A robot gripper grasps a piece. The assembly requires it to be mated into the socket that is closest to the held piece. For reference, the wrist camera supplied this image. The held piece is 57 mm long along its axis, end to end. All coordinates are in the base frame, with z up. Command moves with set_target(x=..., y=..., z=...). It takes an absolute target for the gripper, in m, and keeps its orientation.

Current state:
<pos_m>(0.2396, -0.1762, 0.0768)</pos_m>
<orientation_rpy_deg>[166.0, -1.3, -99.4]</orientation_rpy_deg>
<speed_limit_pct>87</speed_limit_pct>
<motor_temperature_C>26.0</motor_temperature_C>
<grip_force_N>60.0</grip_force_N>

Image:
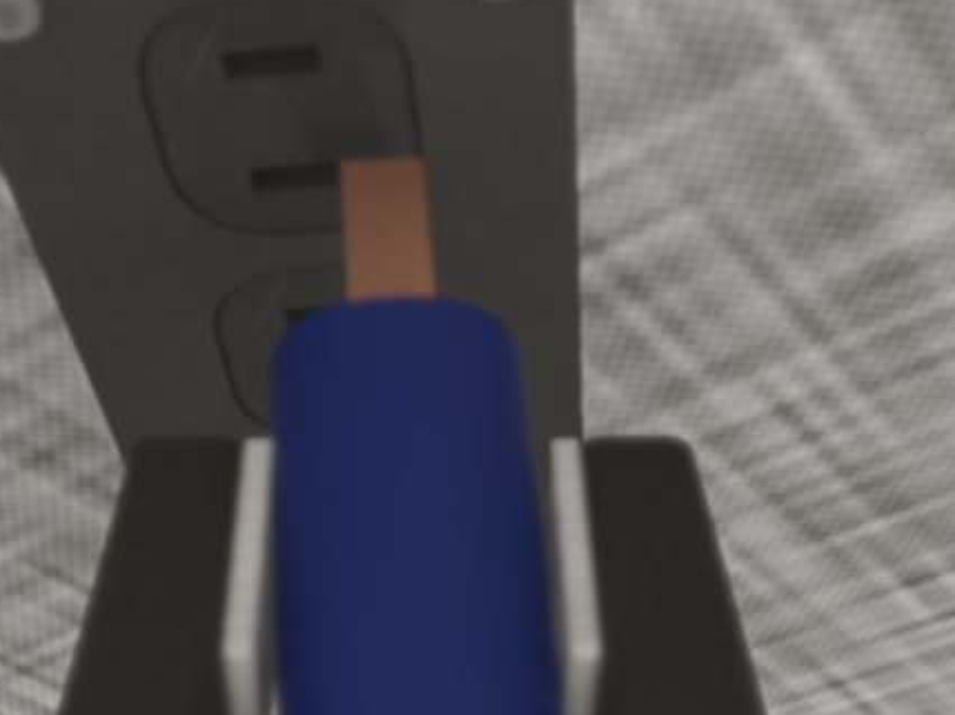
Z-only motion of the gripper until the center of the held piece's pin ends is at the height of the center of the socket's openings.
set_target(x=0.2396, y=-0.1762, z=0.0704)
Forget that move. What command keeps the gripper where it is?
set_target(x=0.2396, y=-0.1762, z=0.0768)
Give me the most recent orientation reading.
[166.0, -1.3, -99.4]
